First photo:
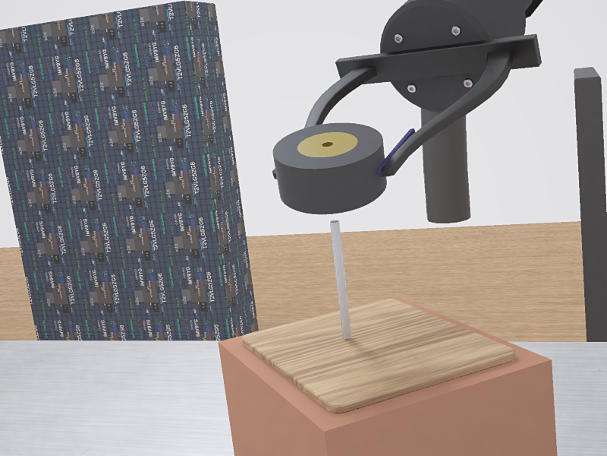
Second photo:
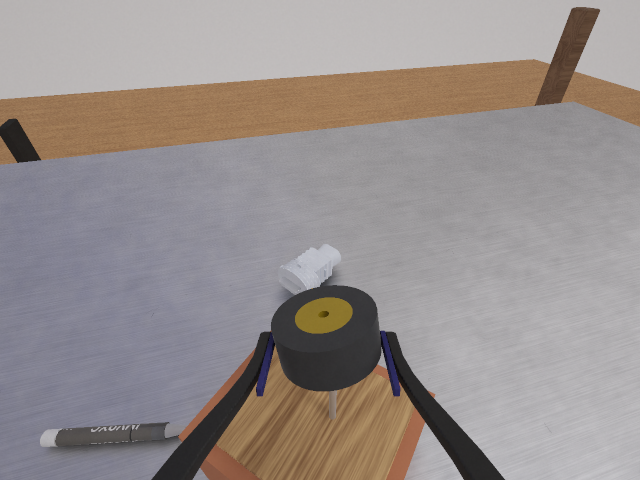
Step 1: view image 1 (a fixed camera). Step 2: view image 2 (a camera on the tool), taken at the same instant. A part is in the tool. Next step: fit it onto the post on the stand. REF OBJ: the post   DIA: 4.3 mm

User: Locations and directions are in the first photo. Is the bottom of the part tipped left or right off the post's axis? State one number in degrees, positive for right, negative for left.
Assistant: 1

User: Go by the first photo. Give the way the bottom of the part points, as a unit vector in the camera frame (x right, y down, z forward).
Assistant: [0.13, 0.86, 0.49]

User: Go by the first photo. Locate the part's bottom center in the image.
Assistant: (333, 189)

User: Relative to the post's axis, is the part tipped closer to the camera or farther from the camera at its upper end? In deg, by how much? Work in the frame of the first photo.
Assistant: 18 degrees closer

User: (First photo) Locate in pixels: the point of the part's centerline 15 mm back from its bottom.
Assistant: (329, 158)

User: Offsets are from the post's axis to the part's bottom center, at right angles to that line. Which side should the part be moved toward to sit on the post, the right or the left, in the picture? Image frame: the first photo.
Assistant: left

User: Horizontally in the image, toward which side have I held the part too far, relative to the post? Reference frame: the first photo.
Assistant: The right.

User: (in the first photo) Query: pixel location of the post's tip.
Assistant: (334, 220)

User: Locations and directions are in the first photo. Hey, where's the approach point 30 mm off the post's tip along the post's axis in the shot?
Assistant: (327, 154)

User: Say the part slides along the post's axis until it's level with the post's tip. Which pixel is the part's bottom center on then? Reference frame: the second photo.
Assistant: (330, 367)

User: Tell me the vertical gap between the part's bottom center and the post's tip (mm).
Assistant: 14.5

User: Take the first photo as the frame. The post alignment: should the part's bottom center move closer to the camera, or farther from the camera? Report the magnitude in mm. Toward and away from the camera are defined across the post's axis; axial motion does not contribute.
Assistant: 0.8 mm farther

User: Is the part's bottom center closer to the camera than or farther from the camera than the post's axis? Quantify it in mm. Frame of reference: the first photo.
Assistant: 0.8 mm closer

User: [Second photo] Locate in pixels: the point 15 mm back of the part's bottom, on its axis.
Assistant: (326, 326)

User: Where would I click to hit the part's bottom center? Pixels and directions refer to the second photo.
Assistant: (330, 351)

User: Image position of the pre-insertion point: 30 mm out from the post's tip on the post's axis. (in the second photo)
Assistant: (334, 332)

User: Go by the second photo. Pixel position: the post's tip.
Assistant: (333, 367)

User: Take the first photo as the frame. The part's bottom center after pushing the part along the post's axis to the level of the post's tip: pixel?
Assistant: (336, 220)

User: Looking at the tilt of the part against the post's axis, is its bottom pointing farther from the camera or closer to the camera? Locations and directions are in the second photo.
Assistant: closer

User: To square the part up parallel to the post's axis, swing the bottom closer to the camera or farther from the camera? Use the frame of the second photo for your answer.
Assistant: farther
